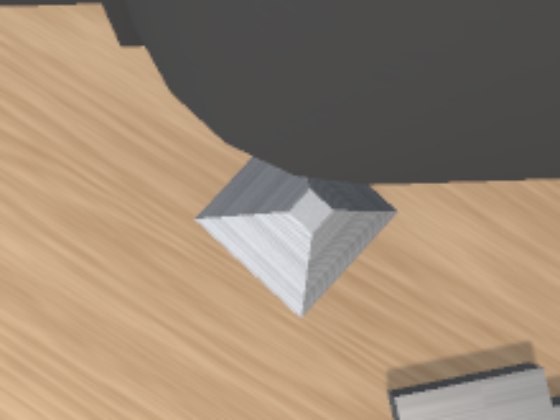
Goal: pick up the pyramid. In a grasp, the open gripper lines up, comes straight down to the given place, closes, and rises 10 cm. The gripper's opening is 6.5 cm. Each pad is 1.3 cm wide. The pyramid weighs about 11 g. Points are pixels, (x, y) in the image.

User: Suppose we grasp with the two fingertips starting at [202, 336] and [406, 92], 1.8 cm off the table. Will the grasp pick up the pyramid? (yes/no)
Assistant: yes
